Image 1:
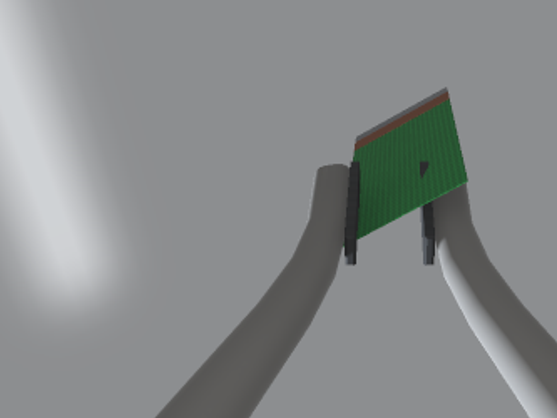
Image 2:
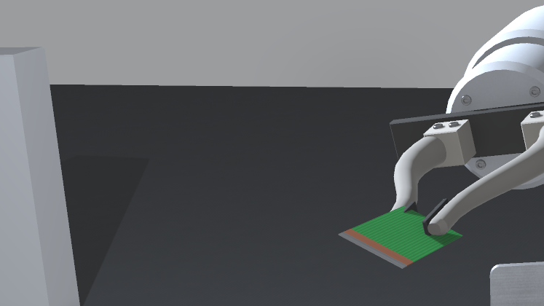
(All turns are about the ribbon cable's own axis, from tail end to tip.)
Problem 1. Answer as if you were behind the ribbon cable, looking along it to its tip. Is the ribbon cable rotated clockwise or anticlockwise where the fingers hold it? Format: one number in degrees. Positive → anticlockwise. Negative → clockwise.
31

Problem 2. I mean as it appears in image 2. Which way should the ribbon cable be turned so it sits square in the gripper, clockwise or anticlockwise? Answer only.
anticlockwise

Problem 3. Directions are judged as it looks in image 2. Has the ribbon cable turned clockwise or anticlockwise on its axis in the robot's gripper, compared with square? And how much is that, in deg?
clockwise, 31°

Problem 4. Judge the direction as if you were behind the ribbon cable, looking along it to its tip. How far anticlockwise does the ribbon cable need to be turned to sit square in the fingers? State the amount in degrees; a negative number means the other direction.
-31
